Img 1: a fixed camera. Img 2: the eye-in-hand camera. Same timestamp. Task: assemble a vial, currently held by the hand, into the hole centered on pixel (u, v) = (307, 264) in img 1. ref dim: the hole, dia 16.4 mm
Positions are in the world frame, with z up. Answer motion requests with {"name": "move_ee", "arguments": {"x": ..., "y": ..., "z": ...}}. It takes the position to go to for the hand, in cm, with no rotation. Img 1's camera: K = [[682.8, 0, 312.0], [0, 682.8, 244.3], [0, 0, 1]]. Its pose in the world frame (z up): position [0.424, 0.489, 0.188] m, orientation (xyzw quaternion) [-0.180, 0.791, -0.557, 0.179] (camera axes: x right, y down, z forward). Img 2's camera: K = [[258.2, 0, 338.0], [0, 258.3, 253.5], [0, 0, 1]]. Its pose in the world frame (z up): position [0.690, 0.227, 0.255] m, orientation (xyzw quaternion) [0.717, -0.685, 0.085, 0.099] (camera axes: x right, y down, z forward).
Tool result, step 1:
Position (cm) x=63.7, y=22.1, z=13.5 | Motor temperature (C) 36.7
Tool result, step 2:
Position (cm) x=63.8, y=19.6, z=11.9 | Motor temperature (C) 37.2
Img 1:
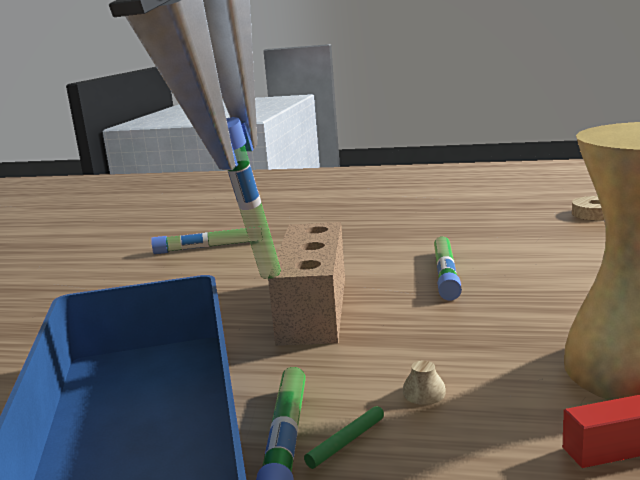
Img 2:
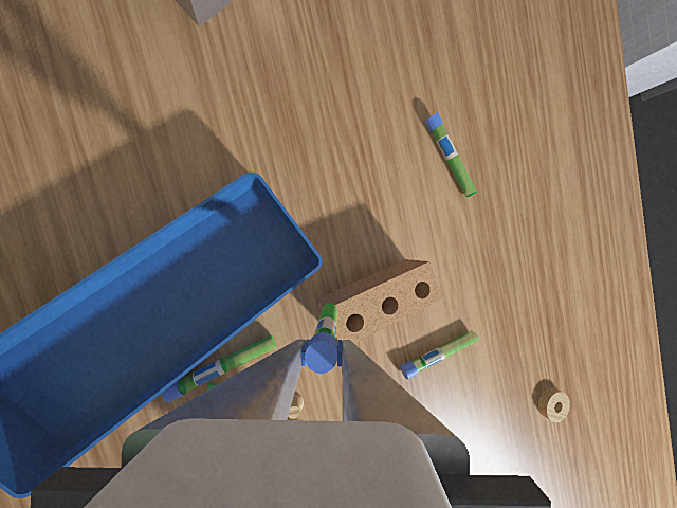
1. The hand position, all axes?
x=63.8, y=19.6, z=11.9

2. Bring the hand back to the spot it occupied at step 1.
{"name": "move_ee", "arguments": {"x": 63.7, "y": 22.1, "z": 13.5}}
